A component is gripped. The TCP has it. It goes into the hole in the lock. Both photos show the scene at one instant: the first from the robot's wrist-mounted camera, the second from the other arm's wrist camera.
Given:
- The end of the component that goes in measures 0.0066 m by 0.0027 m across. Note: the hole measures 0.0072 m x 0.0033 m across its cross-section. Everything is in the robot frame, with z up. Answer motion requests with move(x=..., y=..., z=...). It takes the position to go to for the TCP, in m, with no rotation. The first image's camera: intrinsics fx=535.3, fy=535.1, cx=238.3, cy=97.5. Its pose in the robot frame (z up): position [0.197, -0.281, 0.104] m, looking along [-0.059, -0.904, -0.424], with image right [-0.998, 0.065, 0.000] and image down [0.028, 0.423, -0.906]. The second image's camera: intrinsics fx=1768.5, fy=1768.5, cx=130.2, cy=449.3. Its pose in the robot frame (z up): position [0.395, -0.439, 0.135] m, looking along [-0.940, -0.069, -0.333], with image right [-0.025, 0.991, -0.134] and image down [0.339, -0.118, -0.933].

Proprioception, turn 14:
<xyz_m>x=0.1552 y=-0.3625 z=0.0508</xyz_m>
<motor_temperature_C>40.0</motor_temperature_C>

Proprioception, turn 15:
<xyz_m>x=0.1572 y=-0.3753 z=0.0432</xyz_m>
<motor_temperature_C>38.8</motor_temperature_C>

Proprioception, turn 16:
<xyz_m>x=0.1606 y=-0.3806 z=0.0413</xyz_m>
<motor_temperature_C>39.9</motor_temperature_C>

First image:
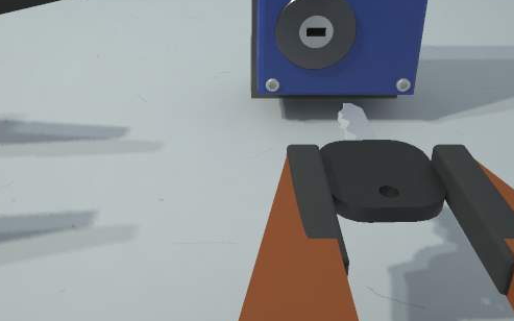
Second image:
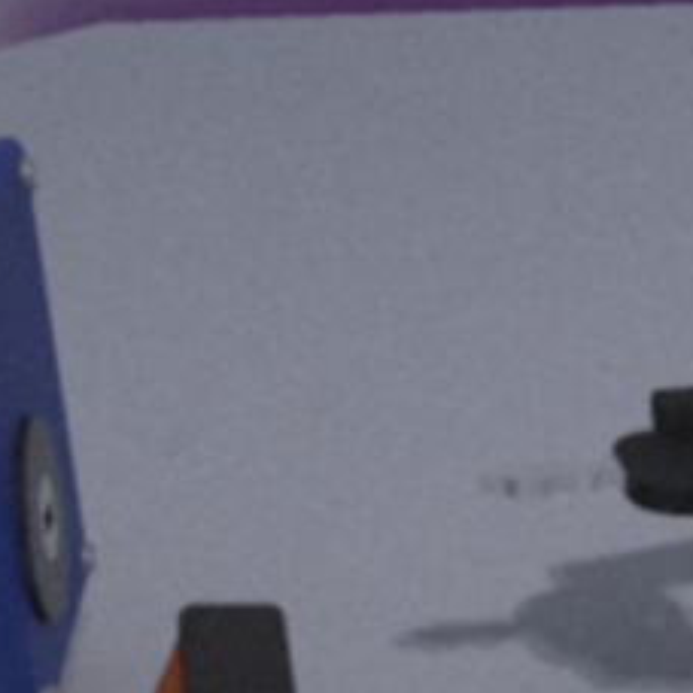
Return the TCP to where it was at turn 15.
move(x=0.1572, y=-0.3753, z=0.0432)
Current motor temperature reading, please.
39.9 C
